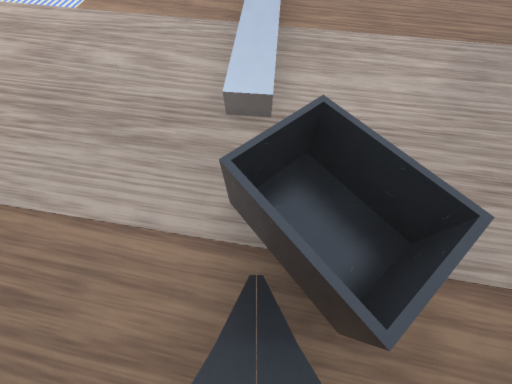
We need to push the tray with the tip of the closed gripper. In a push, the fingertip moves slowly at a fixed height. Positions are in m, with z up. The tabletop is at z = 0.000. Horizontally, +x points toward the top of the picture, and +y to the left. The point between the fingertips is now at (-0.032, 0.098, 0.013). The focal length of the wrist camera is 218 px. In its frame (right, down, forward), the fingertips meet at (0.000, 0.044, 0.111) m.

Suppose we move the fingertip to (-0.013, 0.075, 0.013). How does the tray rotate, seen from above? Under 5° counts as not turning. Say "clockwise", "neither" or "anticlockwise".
neither

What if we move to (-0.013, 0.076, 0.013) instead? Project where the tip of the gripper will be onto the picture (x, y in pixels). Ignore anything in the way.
(296, 240)
